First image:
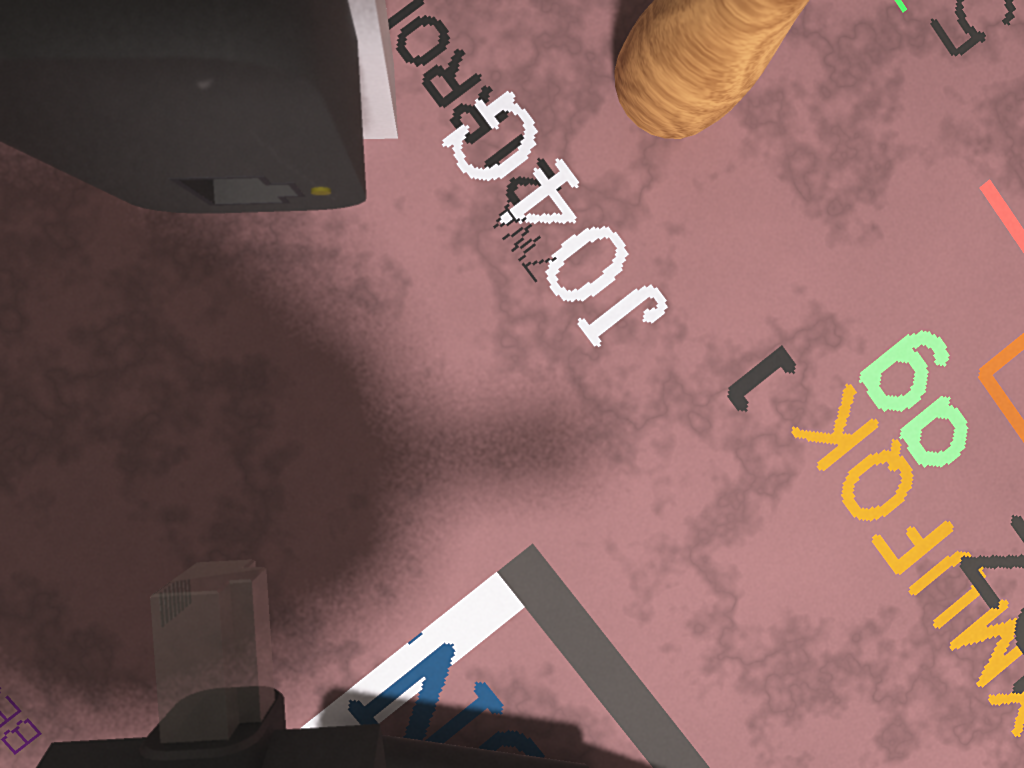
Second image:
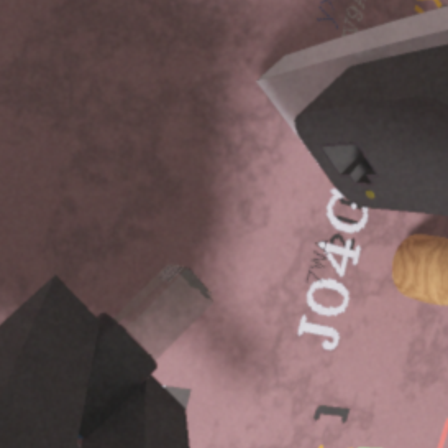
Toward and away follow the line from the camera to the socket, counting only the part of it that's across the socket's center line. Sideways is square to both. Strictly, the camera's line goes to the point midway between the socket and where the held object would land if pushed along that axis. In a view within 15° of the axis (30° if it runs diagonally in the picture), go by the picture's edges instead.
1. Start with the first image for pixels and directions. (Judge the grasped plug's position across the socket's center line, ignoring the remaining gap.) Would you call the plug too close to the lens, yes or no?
No

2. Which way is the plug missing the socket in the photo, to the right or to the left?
It's missing it to the left.

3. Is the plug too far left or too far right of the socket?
left
